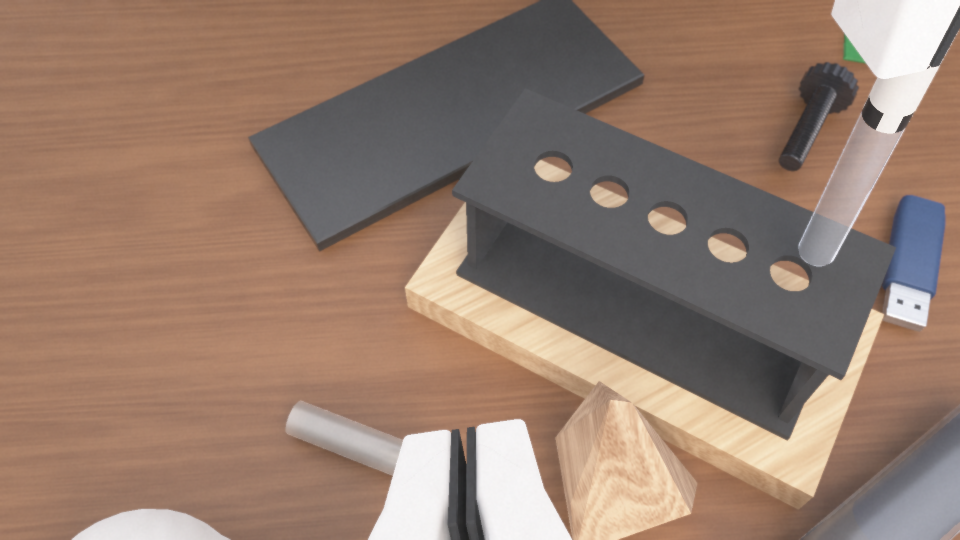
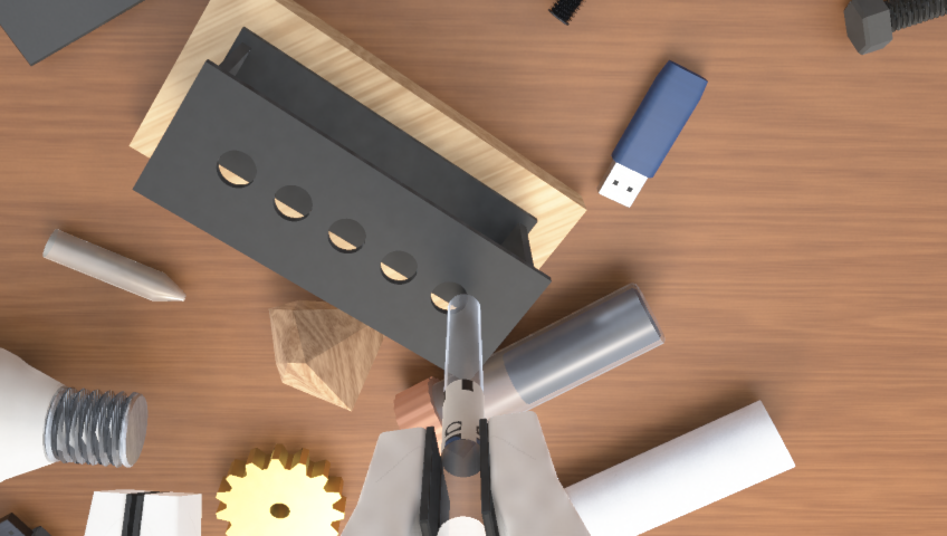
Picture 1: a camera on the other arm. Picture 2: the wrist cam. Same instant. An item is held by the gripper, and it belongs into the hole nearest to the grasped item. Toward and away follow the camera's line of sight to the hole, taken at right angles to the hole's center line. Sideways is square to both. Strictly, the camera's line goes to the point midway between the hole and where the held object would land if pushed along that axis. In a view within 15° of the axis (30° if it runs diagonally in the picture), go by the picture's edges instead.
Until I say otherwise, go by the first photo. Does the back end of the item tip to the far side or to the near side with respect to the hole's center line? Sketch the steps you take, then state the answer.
Tip at x=815, y=252
50 mm back along its center line: x=890, y=105
If it were straight, that would be at x=900, y=117
The difference has a component of 7.6 px to the far side
At about 3.84 px/mm, that's 7.6 / 3.84 = 2.0 mm
Its back end leans asin(2.0 / 50) = 2° that way, so its tip points to the near side
Final answer: Far side
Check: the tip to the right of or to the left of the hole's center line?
Right
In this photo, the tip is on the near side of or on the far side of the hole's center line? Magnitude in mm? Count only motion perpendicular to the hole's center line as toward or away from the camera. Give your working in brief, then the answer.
The first photo: tip at x=815, y=252, hole at x=791, y=273
The second photo: tip at x=464, y=307, hole at x=449, y=298
Let g be the gap along the axis, d the offset away from the first photo's camera, and s the offset to the right in the first photo
s ≈ 2.4 mm
In the first photo it looks 7.0 mm out along the axis: 0.58 g + 0.82 d - 0.01 s = 7.0
In the second photo it looks 2.5 mm out along the axis: 0.47 g - 0.68 d + 0.57 s = 2.5
Solving: g = 7.3 mm, d = 3.4 mm
Final answer: 3.4 mm to the far side
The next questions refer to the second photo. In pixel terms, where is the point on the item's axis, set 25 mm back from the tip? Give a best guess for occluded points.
x=463, y=350
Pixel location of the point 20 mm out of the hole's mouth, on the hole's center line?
x=449, y=334
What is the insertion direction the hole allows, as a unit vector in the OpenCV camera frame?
[-0.02, -0.44, 0.90]
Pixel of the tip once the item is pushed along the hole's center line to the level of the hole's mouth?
x=463, y=294
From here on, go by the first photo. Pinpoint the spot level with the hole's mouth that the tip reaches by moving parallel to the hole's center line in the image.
x=806, y=268
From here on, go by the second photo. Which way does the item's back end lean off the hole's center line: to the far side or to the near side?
Near side
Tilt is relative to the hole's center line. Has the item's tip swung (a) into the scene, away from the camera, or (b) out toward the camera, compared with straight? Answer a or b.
a
